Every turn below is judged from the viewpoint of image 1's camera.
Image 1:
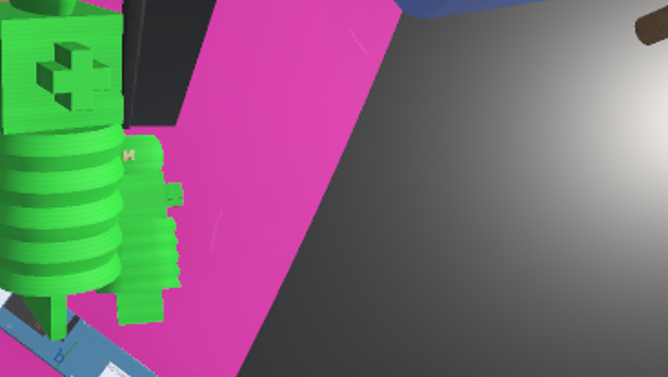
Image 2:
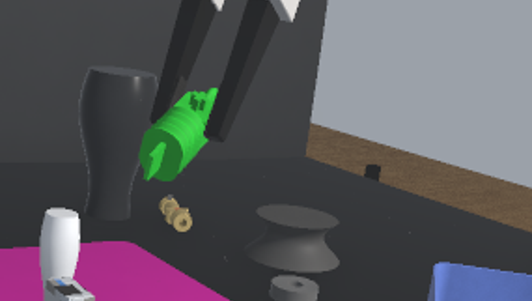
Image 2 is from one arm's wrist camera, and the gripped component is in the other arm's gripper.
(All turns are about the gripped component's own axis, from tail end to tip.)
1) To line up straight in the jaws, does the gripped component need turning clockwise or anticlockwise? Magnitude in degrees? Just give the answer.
Clockwise, 20 degrees
